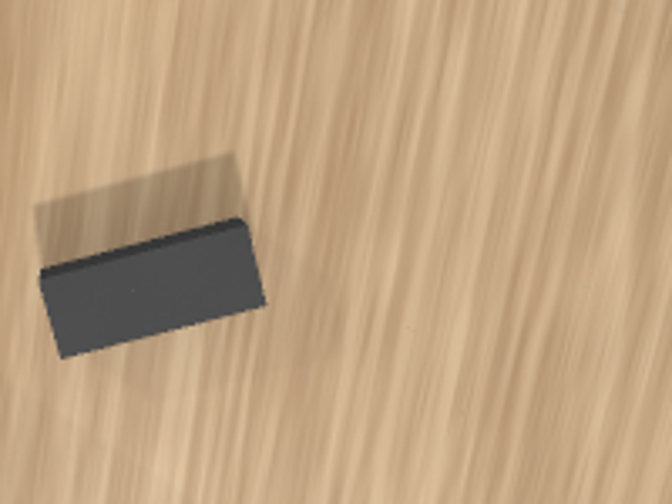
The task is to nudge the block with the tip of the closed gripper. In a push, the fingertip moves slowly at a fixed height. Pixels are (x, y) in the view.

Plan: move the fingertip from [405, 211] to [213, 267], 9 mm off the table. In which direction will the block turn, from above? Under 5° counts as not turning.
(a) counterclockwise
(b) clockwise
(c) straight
c
